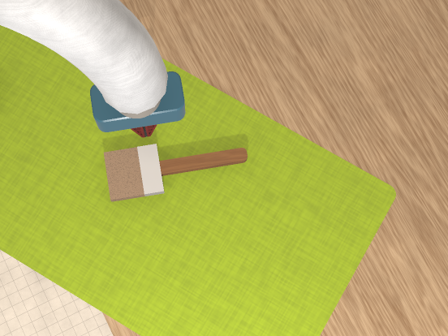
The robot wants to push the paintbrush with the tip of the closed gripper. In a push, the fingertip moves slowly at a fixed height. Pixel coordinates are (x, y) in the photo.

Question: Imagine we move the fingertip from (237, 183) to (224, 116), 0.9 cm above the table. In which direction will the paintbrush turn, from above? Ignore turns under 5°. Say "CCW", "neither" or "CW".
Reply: CCW
